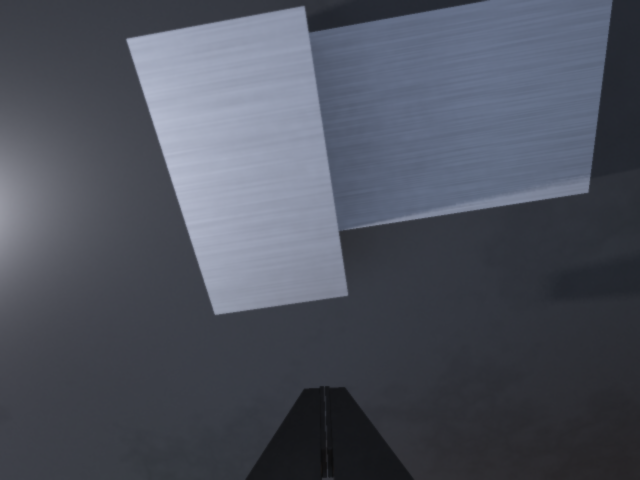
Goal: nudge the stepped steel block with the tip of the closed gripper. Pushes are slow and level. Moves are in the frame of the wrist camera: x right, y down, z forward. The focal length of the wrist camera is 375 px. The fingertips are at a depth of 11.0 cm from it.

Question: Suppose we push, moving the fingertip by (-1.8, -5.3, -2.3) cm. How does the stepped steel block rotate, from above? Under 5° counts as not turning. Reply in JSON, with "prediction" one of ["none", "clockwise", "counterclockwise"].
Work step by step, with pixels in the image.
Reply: The push goes from (325, 399) to (248, 211).
In the image, it goes mostly up.
The center of mass is at (340, 143). Projected to the push's height, it's at (346, 158).
The push's line passes left of the center of mass.
Pushing up, left of the center of mass, turns it clockwise.
Answer: {"prediction": "clockwise"}
